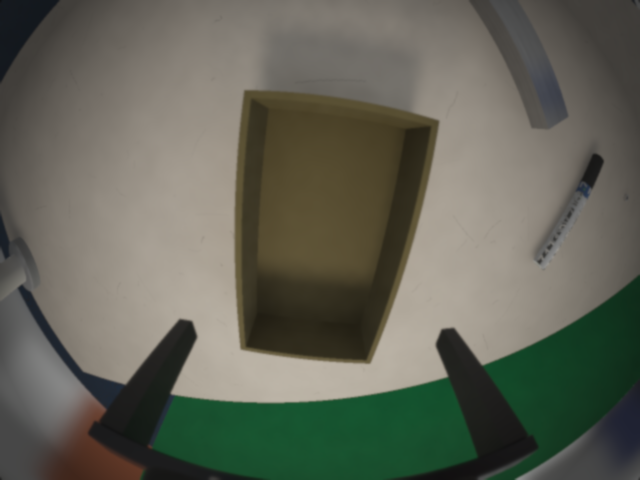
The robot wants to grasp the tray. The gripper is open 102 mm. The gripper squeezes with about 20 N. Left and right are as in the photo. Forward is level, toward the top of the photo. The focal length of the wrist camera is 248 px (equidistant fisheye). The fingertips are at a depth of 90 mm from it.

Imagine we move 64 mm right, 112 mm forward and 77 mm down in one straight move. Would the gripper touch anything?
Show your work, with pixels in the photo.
Path of the gripper's tip: (316, 340) to (426, 82)
Height above the table: 92 mm to 15 mm
After 111 mm, a finger hits the tray at (310, 101).
Answer: Yes.
